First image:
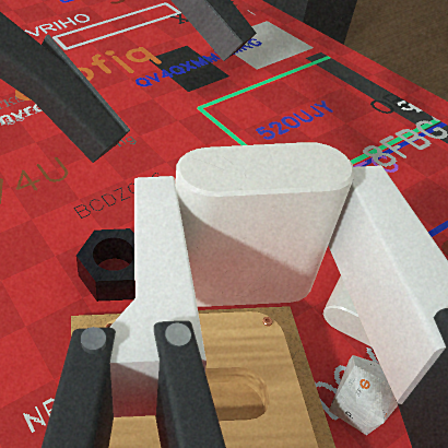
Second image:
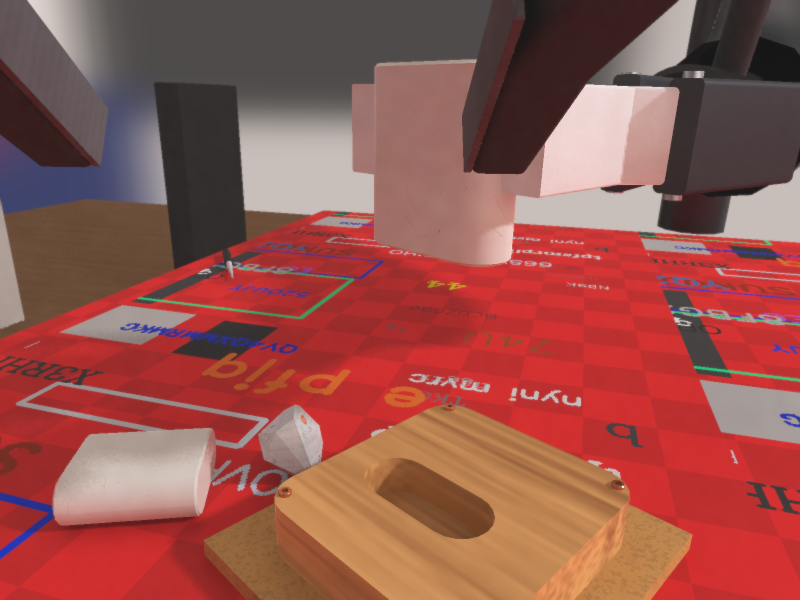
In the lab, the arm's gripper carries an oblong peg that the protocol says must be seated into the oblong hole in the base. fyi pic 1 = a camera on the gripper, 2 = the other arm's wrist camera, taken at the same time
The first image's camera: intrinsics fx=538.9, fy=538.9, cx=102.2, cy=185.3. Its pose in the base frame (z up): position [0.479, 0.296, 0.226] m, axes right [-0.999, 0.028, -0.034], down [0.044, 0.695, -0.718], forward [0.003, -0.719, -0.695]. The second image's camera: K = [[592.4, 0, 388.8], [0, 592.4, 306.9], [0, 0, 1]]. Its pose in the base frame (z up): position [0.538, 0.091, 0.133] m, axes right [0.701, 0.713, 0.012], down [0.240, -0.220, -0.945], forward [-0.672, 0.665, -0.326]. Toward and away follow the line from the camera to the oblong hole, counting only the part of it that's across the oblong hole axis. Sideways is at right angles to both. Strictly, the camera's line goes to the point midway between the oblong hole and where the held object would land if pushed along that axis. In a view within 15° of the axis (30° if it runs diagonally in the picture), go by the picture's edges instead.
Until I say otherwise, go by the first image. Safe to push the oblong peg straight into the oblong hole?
Yes. It's lined up and straight, so slide it straight in.
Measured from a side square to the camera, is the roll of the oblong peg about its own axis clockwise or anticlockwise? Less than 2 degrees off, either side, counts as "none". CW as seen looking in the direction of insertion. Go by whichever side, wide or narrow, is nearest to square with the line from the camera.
anticlockwise
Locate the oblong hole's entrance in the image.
[211, 393]
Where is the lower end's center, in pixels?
[239, 281]
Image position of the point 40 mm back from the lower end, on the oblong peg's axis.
[261, 179]
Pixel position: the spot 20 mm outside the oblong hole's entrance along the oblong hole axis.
[217, 368]
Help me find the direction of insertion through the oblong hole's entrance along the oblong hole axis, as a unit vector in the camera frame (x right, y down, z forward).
[0.03, 0.72, 0.70]
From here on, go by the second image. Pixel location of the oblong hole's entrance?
[426, 494]
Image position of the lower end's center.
[438, 249]
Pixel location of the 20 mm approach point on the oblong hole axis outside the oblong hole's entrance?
[428, 435]
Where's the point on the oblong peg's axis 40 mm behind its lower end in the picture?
[445, 83]
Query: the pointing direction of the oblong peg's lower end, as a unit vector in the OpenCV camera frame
[-0.01, 0.94, 0.34]
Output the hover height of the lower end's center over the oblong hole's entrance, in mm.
74.2 mm
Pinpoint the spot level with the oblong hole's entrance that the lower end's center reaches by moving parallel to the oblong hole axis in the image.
[428, 493]
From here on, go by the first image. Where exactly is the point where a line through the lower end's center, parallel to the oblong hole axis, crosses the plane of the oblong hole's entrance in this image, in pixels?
[211, 396]
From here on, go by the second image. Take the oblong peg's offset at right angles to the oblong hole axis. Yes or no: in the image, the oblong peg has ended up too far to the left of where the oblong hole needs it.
No
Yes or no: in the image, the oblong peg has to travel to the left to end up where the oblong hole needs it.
Yes
